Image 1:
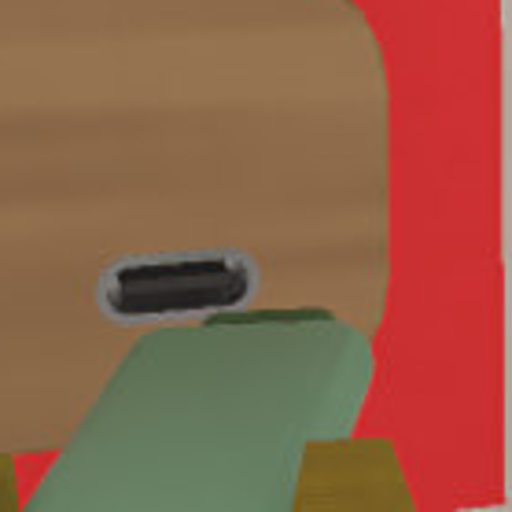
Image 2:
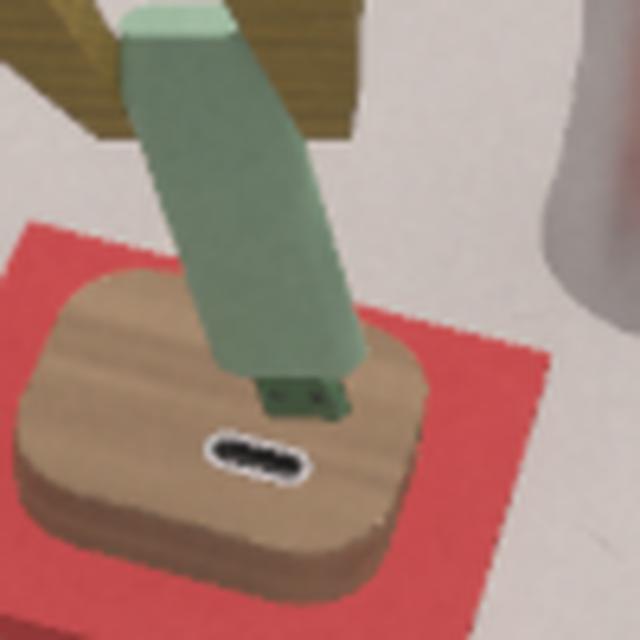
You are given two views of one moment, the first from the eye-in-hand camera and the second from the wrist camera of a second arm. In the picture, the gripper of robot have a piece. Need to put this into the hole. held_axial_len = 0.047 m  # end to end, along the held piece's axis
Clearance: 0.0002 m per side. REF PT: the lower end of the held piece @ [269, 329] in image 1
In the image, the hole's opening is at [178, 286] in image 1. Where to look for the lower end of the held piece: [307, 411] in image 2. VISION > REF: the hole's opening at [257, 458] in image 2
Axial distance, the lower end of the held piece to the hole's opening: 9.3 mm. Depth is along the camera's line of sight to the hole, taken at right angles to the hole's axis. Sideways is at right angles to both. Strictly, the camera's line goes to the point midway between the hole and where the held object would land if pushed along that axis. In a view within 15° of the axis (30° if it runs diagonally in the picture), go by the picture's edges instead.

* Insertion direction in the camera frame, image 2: [-0.01, 0.67, 0.74]
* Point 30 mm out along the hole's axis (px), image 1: [246, 428]
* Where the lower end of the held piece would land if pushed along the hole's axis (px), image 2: [300, 475]
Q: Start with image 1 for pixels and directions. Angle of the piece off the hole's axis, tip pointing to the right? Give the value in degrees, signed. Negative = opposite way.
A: +16
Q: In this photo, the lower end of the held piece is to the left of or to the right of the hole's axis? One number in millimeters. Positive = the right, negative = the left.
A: +4
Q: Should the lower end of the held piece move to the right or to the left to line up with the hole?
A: Left
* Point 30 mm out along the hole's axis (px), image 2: [279, 239]
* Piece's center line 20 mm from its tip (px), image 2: [257, 254]
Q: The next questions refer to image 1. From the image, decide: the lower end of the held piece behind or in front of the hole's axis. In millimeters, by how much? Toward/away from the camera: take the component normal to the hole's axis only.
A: 2 mm behind
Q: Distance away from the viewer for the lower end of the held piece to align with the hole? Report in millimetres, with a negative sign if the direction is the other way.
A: -2
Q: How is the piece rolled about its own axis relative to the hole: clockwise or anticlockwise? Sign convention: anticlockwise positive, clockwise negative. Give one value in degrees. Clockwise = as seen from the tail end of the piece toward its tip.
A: +2
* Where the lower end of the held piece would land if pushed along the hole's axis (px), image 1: [247, 290]
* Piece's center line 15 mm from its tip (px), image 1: [227, 410]
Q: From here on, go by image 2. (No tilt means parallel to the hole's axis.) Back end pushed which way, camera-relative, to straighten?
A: Toward the camera.
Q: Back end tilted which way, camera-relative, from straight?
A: Away from the camera.
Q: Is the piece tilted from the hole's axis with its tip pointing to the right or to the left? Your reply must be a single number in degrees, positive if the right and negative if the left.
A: +17
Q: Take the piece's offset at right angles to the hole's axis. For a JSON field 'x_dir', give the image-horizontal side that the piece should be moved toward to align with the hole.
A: left
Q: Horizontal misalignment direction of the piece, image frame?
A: right
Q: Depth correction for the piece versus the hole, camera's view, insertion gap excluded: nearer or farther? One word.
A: farther
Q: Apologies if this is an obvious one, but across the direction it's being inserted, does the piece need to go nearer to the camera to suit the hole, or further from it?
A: further
